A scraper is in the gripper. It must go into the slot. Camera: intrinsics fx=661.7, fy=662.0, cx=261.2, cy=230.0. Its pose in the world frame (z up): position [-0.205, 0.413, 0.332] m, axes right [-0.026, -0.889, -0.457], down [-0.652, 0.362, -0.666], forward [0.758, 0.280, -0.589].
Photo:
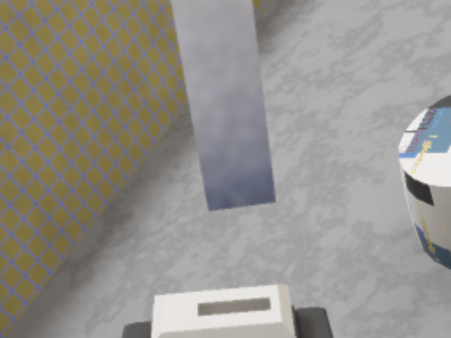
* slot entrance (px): (234, 306)
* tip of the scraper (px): (242, 206)
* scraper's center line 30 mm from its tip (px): (216, 35)
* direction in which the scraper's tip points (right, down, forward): [0.12, 0.87, 0.48]
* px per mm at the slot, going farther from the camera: 3.6
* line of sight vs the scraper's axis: 64°
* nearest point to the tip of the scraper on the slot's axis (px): (222, 211)
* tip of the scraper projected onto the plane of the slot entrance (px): (251, 300)

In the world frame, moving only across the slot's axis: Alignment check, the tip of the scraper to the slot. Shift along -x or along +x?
-x

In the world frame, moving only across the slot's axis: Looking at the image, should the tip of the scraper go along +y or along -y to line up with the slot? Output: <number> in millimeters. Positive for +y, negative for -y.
3

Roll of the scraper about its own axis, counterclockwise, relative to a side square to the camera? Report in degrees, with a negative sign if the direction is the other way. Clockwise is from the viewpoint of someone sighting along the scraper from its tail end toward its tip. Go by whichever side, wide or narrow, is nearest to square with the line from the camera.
-2

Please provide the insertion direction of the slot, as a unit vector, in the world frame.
[-0.03, 0.40, -0.91]

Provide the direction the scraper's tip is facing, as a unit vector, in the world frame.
[-0.21, 0.34, -0.92]

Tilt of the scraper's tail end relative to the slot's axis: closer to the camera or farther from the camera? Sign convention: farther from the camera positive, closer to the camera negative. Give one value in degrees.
10

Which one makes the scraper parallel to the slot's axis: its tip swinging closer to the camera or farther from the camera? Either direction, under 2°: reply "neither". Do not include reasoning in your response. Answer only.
farther
